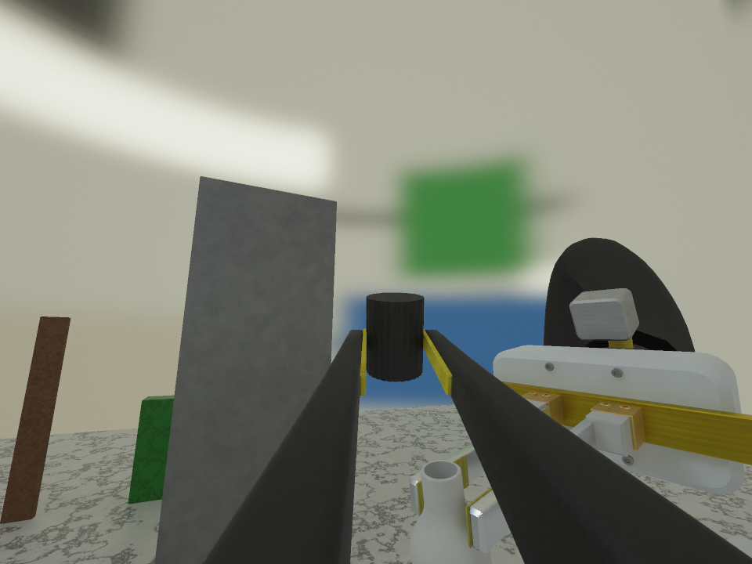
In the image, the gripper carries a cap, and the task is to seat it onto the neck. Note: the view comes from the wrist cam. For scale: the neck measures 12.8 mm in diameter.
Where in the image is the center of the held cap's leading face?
(394, 370)
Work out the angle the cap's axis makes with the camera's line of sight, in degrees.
68°
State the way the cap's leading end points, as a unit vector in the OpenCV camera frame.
[0.00, 0.99, 0.12]
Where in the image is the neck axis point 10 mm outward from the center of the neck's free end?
(436, 437)
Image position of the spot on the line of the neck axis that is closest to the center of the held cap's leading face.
(429, 371)
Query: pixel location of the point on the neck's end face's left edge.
(420, 471)
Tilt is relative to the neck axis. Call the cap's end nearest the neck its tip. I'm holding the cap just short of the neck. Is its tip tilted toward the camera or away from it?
Away from the camera.
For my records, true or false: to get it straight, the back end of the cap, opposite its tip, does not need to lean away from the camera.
False
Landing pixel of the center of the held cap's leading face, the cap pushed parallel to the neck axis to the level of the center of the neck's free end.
(404, 461)
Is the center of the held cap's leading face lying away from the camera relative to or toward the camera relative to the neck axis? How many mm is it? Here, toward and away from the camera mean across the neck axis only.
Away, 6.5 mm
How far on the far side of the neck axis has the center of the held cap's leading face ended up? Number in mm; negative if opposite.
6.5
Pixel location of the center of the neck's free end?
(440, 469)
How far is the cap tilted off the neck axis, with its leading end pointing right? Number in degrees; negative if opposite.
-7
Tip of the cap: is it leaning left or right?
Left.
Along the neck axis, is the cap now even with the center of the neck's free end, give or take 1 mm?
No
